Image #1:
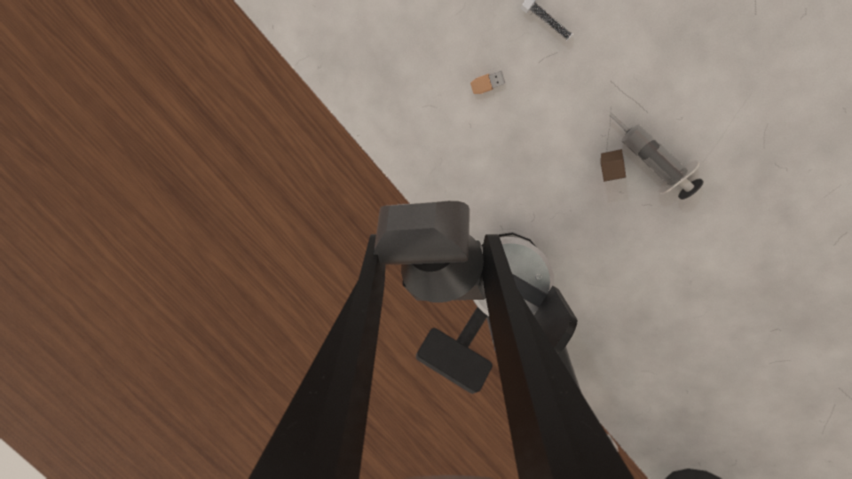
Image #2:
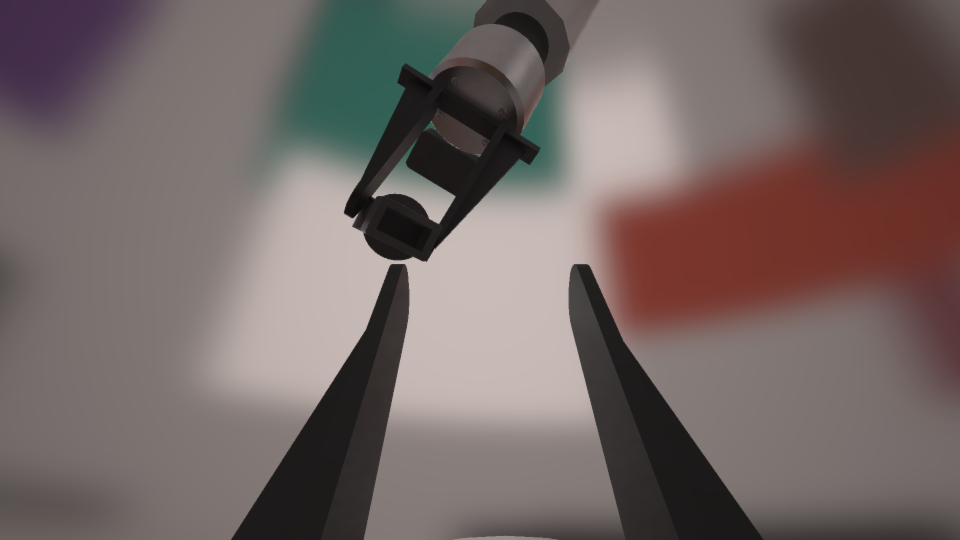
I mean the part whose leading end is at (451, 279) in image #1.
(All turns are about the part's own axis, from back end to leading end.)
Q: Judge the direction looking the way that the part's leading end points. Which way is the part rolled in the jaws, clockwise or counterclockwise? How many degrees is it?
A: Clockwise, 4 degrees
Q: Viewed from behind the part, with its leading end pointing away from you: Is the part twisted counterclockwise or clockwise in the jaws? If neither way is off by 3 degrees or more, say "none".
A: Clockwise
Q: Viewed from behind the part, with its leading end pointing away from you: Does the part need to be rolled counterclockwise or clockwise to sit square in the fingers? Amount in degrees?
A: Counterclockwise, 4 degrees
